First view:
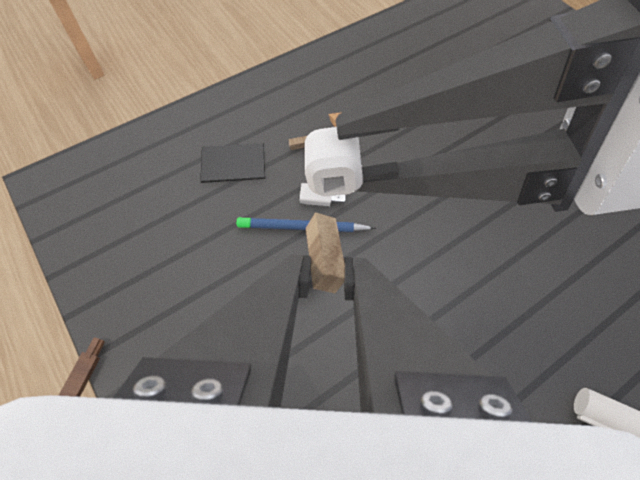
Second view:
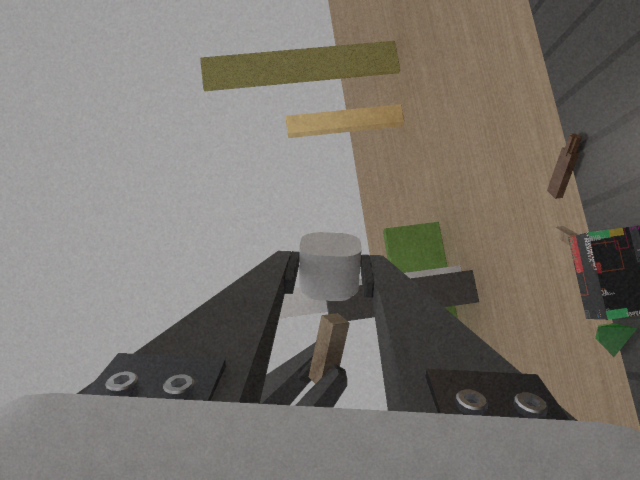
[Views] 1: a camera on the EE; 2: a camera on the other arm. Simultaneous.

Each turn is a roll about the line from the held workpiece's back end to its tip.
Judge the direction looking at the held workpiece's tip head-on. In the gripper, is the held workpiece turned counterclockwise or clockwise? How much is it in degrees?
counterclockwise, 25°

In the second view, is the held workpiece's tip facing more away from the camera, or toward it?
toward

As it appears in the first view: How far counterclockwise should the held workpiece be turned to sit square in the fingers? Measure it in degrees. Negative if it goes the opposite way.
25

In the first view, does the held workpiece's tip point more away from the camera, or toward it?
away

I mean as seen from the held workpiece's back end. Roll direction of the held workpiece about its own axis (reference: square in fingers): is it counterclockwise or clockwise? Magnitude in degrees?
clockwise, 25°
